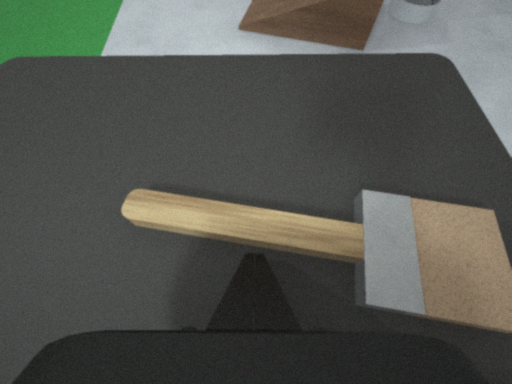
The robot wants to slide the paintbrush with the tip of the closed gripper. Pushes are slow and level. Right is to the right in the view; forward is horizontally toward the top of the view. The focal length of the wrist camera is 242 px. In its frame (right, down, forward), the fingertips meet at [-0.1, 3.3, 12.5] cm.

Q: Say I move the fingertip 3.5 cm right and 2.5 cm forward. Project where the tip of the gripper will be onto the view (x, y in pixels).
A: [316, 211]

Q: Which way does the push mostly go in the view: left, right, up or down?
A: right

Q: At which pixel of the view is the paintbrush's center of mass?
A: [354, 243]

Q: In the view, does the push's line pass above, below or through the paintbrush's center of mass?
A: Above it

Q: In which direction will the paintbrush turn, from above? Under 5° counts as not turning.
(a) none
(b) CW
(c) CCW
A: b
